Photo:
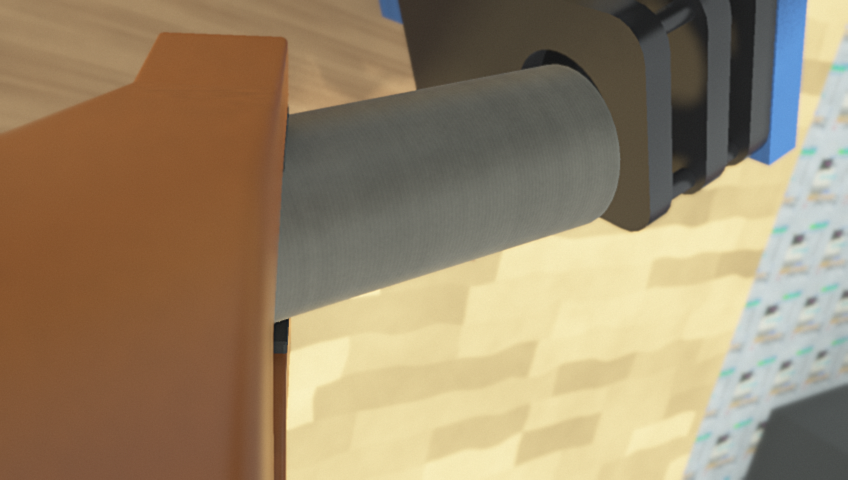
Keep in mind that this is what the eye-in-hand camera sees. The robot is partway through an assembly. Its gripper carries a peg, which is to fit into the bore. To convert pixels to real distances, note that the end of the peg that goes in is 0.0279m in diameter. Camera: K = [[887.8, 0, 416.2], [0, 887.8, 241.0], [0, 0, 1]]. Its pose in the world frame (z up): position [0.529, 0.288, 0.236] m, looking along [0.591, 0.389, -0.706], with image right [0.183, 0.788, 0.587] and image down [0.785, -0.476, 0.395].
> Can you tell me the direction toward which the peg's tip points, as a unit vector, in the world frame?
[0.25, 0.97, 0.05]
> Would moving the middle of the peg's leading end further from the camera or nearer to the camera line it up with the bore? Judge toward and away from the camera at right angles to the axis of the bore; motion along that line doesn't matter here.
Further
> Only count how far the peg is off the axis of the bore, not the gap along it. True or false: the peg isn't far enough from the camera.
True
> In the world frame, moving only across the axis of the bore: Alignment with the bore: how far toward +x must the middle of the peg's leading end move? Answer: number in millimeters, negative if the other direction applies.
16.6
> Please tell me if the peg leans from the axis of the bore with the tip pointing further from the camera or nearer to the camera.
Further
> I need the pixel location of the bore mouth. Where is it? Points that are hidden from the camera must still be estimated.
(563, 110)
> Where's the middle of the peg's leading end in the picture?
(560, 147)
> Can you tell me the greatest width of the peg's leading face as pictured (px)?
164 px
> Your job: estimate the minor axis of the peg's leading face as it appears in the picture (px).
107 px
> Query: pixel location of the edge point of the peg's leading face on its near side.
(613, 120)
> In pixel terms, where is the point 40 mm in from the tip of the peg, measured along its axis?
(356, 198)
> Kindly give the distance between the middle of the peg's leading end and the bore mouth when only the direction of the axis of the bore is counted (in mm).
28.3 mm
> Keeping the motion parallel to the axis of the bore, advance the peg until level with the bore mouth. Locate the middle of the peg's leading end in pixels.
(672, 79)
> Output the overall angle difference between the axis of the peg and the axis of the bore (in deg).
15 deg
